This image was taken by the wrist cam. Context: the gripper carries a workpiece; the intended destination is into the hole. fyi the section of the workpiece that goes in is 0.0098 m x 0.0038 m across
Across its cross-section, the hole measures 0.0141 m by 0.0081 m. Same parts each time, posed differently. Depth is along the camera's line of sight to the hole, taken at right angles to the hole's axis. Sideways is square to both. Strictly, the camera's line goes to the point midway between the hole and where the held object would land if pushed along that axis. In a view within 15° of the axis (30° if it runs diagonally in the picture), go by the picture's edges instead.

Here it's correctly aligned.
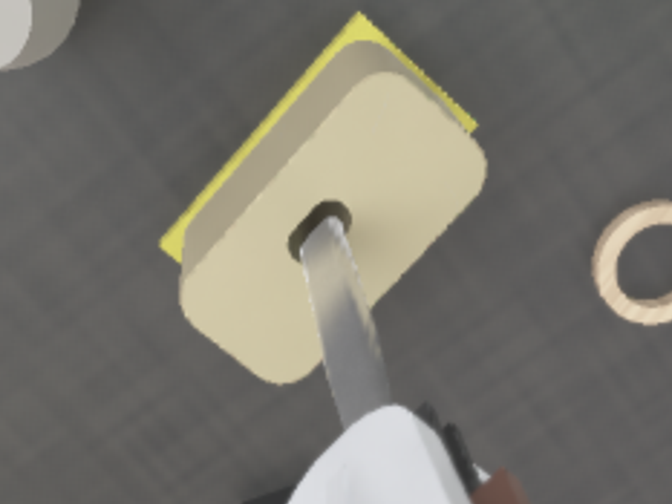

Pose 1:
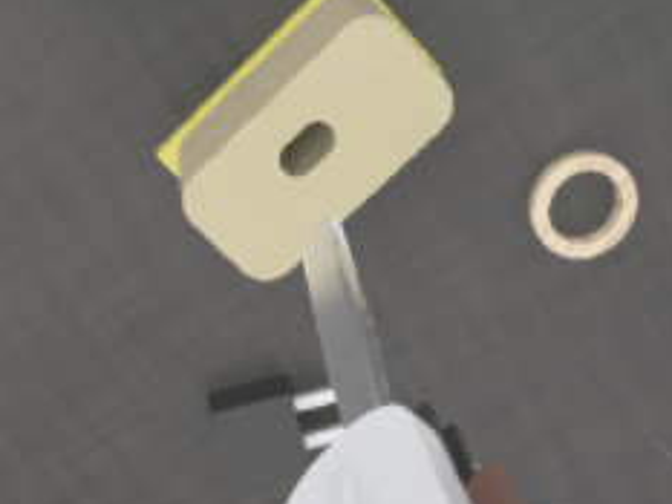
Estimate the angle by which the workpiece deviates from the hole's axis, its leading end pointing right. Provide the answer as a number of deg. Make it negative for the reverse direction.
2
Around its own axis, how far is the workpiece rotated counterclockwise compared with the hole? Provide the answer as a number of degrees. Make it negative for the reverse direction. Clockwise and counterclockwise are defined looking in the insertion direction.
12
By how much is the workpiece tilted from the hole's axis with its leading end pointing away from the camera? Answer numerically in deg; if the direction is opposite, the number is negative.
3
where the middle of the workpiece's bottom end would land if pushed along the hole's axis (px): (292, 162)

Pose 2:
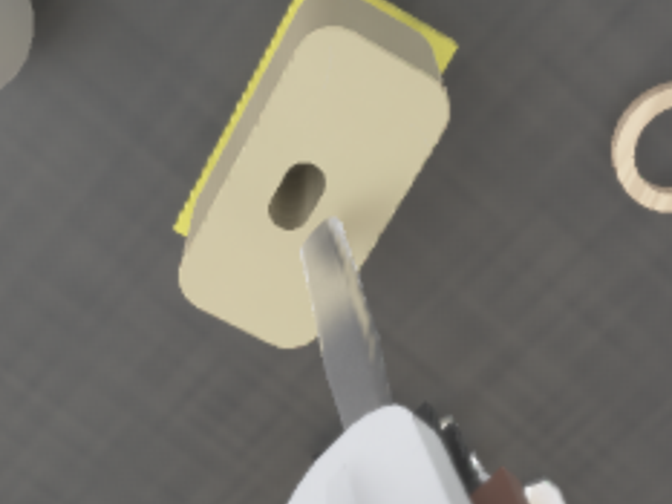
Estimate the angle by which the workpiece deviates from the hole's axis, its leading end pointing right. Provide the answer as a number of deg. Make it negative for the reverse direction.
-4
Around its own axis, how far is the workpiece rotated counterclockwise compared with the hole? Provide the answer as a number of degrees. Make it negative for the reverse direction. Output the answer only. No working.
-13
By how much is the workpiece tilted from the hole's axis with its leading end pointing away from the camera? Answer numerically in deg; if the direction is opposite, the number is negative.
4
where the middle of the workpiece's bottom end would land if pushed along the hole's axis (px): (319, 223)

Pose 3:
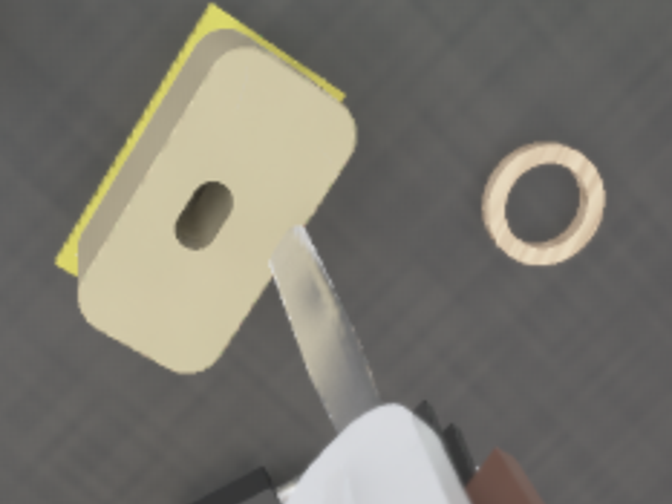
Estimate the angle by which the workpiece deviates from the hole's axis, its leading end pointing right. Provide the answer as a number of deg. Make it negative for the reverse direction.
2
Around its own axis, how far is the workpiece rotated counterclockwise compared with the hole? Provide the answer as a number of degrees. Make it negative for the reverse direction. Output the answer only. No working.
1
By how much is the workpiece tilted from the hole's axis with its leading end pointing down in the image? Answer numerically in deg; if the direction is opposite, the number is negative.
-2
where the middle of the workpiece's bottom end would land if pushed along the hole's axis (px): (280, 233)

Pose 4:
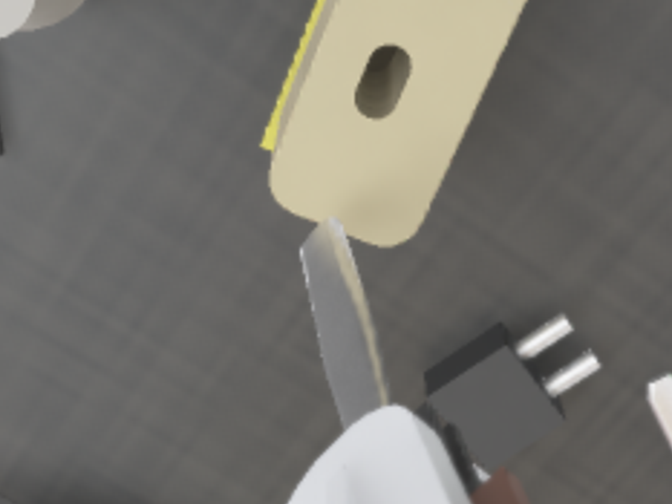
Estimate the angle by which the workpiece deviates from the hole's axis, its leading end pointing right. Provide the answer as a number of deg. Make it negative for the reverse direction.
-6
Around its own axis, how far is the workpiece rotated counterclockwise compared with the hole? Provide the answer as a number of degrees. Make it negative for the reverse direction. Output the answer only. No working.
-20
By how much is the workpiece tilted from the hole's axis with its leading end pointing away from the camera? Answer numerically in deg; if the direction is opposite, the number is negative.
4
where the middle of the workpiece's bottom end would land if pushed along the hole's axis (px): (320, 218)

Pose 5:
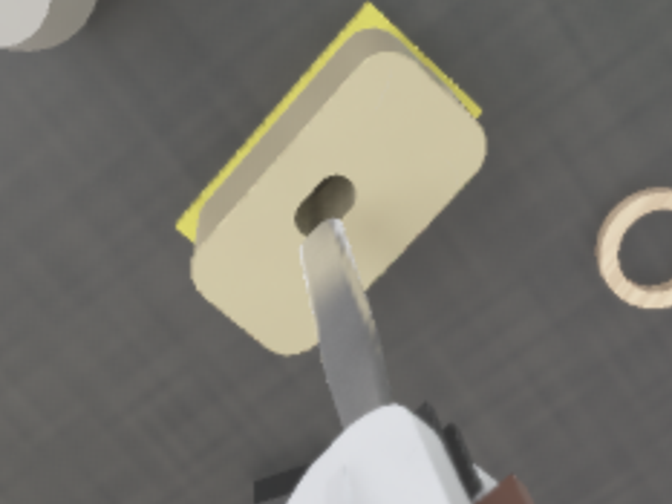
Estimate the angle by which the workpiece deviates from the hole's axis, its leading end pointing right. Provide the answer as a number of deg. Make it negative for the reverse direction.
-2
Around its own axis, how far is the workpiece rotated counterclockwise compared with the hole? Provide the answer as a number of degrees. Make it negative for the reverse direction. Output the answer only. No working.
-5
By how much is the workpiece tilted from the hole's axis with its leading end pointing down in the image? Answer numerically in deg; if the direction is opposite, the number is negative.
-2
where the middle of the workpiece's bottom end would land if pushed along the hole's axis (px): (316, 216)

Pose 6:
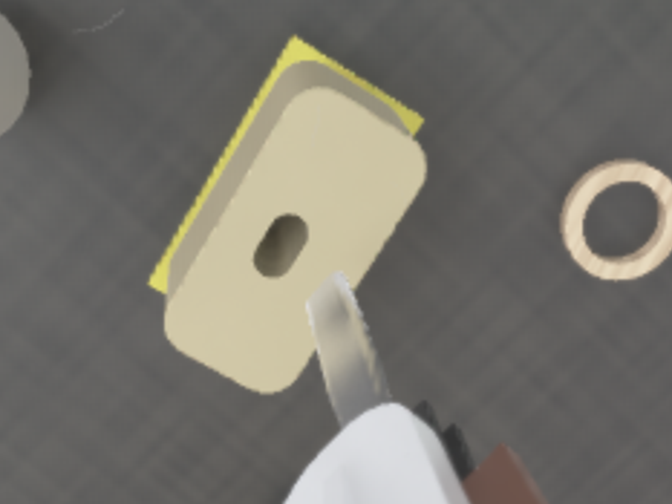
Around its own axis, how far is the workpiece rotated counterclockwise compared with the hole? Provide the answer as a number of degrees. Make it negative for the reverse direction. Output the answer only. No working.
-10
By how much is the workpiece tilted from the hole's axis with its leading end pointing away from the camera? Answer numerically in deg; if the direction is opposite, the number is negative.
4
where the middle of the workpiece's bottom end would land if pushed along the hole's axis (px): (319, 265)

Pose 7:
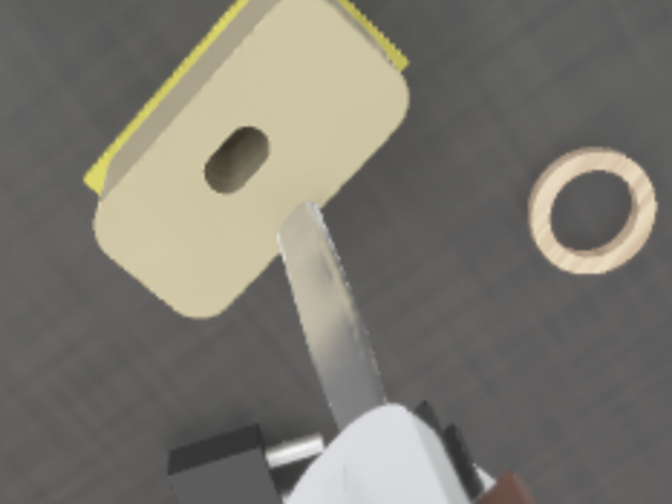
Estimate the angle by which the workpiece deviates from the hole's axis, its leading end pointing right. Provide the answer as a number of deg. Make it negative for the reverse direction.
-2
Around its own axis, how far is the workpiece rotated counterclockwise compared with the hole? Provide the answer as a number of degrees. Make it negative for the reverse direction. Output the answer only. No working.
1
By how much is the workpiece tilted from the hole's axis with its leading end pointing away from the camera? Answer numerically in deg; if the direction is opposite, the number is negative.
-2
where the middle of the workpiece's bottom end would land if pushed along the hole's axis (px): (295, 214)
